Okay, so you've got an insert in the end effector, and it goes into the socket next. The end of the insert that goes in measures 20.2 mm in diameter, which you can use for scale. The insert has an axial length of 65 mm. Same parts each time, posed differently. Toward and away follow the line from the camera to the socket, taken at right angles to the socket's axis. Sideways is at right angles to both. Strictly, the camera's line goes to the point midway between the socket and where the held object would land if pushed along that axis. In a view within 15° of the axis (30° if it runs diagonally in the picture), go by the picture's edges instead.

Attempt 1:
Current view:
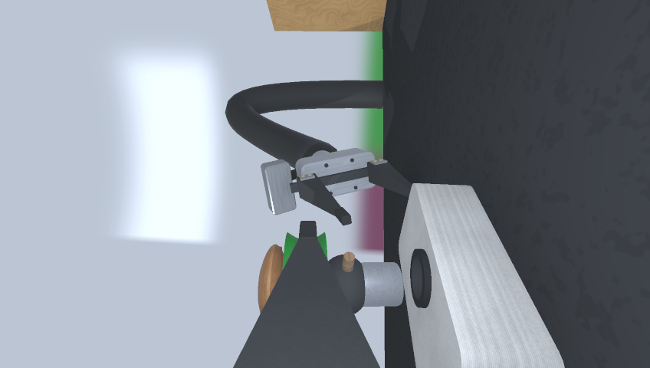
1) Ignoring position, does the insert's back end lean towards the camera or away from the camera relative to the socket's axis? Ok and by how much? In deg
7° towards
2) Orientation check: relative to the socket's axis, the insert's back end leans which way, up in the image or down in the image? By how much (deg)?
4° down
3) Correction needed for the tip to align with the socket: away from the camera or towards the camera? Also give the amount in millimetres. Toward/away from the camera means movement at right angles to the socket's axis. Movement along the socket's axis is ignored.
6 mm away
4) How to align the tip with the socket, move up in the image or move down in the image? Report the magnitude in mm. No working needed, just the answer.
4 mm up
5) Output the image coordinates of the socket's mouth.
[416, 277]
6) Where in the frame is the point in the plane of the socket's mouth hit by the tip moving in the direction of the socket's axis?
[420, 285]

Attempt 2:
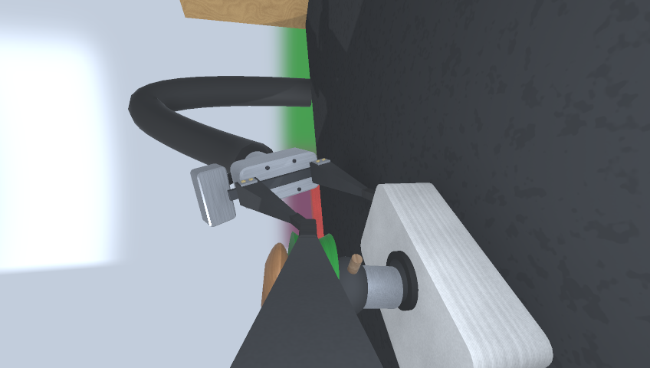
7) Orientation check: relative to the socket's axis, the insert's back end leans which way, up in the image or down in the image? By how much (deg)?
7° up
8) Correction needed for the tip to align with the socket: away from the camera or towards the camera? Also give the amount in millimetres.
3 mm towards
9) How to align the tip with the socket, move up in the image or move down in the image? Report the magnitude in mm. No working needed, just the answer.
3 mm up
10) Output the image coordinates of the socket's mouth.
[397, 280]
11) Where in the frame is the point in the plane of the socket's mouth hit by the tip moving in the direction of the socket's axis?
[396, 286]

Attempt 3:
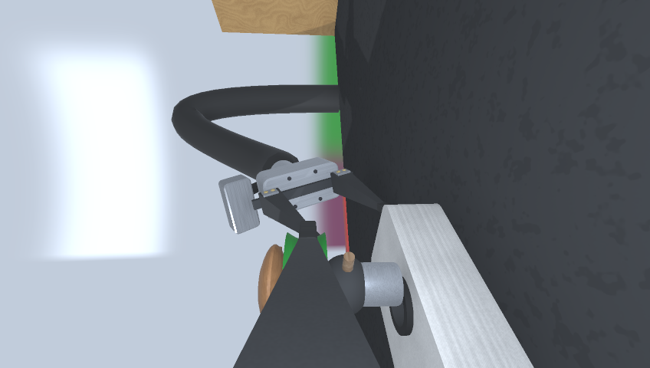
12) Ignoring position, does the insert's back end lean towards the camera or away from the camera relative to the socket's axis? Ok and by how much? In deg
0°
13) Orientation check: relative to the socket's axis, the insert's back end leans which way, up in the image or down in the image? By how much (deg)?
2° up
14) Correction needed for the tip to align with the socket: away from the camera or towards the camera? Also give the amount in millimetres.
10 mm away
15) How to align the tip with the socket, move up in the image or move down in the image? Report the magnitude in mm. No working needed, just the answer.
9 mm down
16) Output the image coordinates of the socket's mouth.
[396, 304]
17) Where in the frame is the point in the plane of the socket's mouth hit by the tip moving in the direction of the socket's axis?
[400, 283]

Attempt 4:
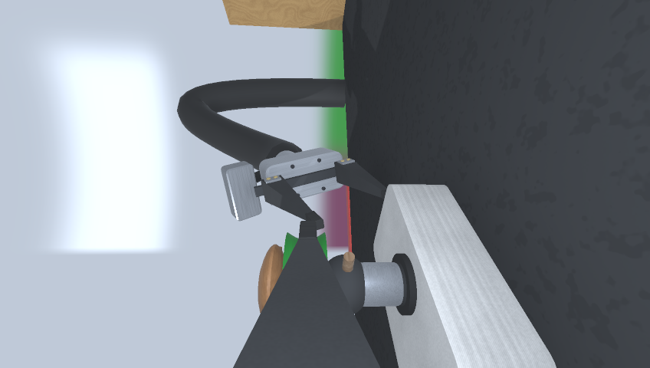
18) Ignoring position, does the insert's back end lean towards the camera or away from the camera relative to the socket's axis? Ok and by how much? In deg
0°
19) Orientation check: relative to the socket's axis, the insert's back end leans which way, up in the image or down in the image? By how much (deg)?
0°
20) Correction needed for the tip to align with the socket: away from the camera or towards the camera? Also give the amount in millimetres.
0 mm
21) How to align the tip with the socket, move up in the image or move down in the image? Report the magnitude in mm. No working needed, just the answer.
0 mm
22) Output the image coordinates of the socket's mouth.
[399, 283]
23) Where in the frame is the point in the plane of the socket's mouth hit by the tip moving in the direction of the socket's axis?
[399, 283]
